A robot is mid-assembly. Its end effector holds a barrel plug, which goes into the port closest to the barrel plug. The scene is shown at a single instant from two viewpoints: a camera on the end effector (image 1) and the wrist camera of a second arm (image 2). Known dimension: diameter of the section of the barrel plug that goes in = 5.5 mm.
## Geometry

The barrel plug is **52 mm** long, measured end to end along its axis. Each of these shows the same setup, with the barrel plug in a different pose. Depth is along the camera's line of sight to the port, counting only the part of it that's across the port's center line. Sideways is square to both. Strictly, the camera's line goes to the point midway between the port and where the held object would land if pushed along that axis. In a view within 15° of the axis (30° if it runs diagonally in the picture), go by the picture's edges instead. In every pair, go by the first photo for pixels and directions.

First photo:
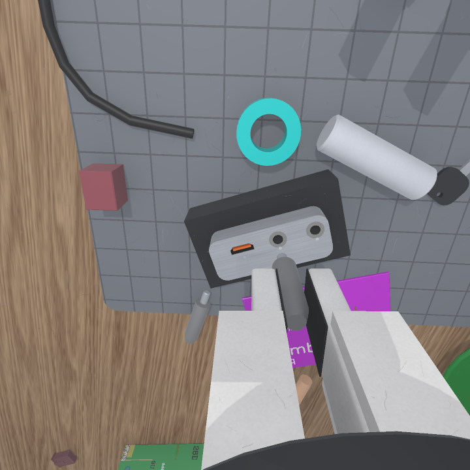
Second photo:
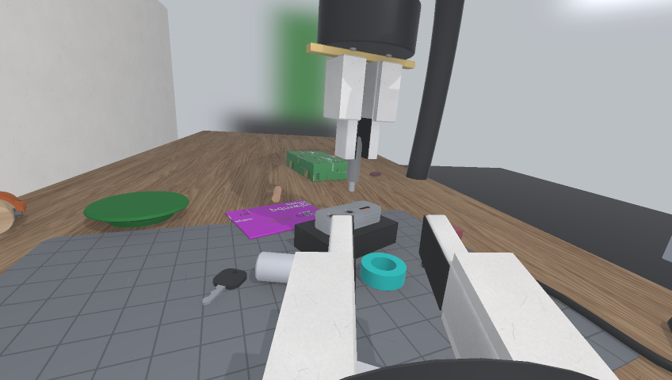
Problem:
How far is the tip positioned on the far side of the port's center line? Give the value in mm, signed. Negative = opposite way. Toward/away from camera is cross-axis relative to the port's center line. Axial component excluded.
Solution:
0
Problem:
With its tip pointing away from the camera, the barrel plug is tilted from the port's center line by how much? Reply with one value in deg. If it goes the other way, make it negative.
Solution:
0
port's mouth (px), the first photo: (277, 239)
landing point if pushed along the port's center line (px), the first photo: (277, 239)
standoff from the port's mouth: 21 mm

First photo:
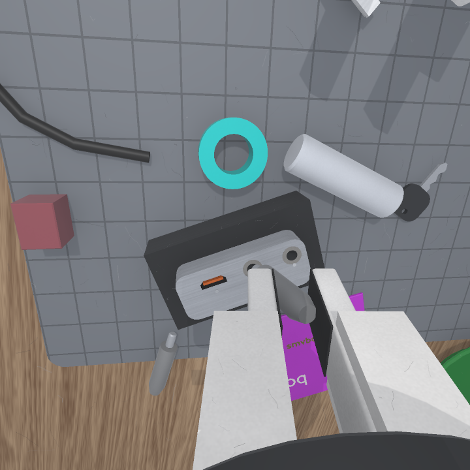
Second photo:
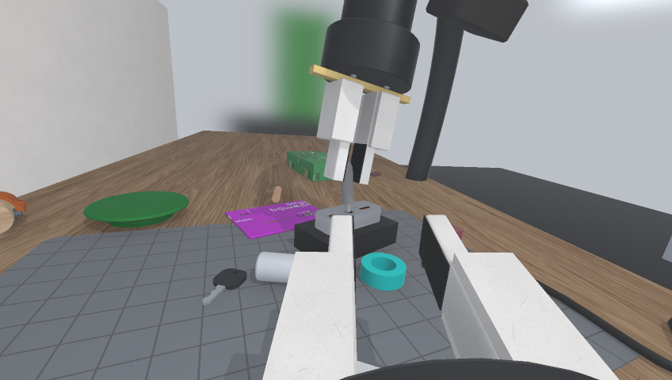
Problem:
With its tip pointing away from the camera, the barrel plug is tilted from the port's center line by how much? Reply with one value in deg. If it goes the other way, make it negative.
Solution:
1
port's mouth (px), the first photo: (252, 268)
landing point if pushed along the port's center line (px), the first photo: (255, 268)
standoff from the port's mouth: 1 mm

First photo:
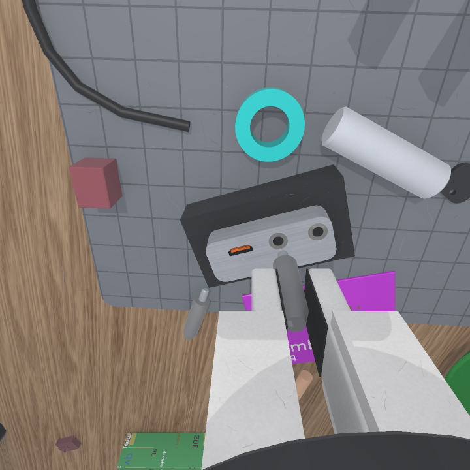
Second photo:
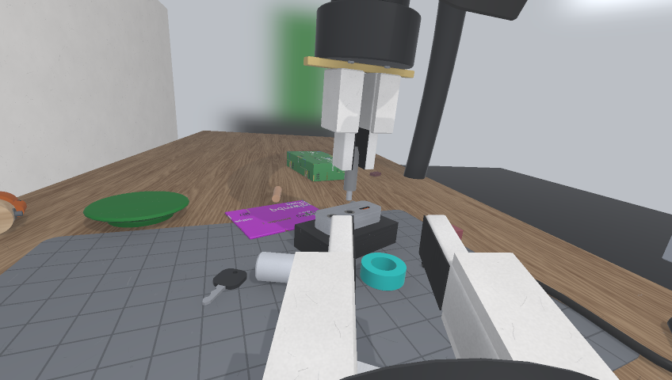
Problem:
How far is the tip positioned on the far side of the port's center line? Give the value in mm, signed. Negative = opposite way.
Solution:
1
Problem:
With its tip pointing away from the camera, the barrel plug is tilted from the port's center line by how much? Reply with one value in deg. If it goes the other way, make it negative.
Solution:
0
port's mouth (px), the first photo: (278, 241)
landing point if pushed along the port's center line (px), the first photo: (280, 242)
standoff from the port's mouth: 12 mm

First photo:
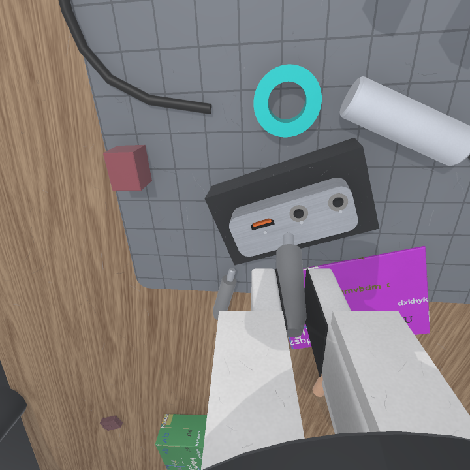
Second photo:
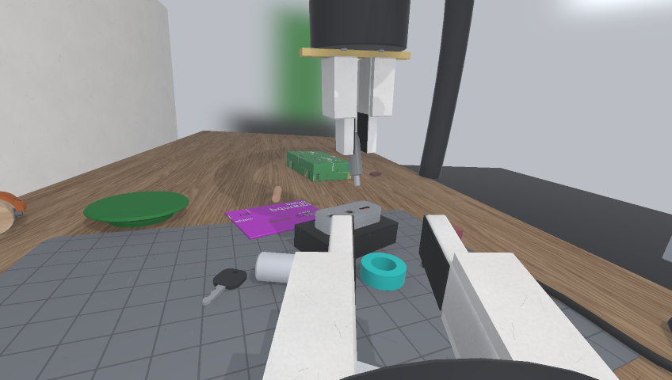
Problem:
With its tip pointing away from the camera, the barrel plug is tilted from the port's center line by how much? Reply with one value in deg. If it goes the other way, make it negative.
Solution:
-20
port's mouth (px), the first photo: (298, 213)
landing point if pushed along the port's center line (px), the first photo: (287, 213)
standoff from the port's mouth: 26 mm
